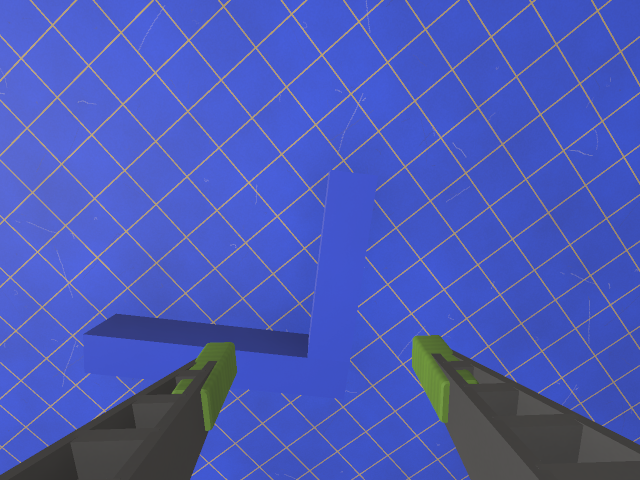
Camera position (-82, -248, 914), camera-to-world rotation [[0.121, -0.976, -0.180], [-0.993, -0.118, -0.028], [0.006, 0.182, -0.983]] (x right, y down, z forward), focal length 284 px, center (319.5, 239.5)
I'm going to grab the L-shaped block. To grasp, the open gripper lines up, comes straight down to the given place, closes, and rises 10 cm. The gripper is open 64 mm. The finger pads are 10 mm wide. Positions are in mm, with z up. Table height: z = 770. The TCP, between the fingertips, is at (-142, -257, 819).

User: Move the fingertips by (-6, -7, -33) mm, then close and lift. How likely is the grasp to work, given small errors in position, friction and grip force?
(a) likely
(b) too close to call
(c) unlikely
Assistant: b

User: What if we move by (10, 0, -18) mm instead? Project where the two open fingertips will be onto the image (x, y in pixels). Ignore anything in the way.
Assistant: (250, 310) and (402, 305)

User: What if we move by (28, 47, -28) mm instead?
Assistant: (151, 250) and (298, 245)
